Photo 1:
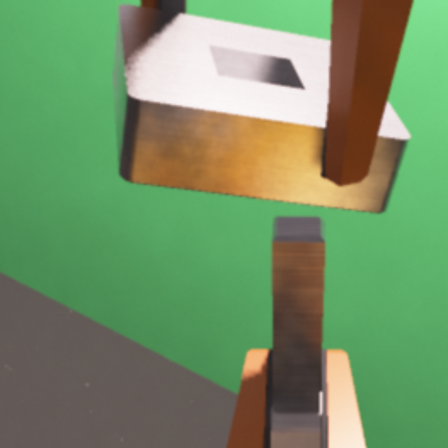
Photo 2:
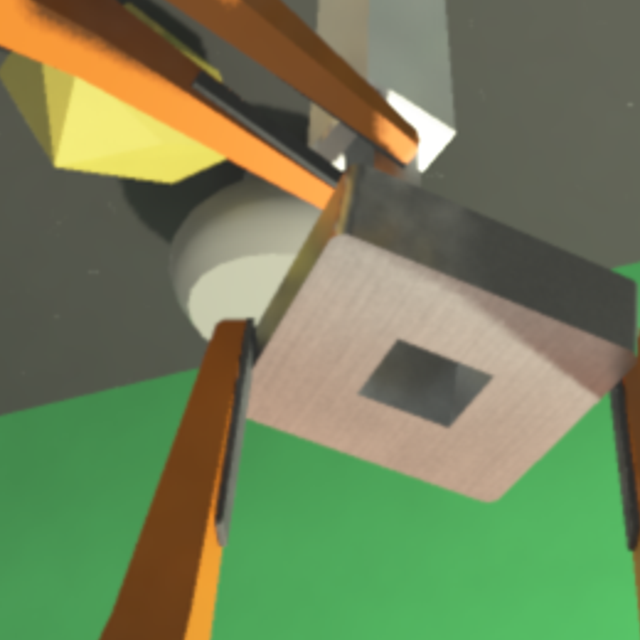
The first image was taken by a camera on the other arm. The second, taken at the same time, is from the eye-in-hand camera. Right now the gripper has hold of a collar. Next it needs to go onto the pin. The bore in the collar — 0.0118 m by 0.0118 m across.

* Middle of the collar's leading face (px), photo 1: (241, 141)
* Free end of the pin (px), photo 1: (298, 225)
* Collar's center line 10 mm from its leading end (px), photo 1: (255, 71)
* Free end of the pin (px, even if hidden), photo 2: (381, 286)
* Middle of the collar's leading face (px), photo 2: (435, 314)
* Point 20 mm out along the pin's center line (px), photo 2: (381, 395)
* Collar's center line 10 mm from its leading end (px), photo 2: (425, 380)
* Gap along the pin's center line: 12.1 mm
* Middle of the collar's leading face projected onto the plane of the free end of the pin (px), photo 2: (432, 251)
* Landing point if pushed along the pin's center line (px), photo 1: (244, 219)
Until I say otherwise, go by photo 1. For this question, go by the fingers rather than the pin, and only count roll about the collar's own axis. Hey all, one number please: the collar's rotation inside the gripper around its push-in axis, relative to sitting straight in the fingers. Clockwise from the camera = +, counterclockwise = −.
24.4°
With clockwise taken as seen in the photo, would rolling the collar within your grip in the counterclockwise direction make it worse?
No
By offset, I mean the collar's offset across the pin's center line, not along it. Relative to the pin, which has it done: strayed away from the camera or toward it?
away
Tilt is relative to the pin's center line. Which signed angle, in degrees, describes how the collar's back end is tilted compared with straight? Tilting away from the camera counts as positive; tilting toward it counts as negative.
-1.9°
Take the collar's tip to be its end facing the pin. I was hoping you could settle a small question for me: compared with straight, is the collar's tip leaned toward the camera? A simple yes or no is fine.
No
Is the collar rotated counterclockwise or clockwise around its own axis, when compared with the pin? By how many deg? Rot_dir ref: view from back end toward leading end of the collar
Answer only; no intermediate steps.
11.3° counterclockwise
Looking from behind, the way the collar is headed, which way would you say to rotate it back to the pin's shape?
Clockwise.
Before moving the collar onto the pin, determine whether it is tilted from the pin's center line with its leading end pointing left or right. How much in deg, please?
12.0° left
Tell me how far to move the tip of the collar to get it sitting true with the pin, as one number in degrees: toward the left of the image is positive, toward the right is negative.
-12.0°
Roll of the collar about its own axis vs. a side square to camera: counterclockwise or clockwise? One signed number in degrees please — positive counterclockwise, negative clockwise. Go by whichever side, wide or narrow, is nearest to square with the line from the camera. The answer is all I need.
12.1
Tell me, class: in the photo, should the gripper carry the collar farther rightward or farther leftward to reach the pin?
It should carry it farther rightward.
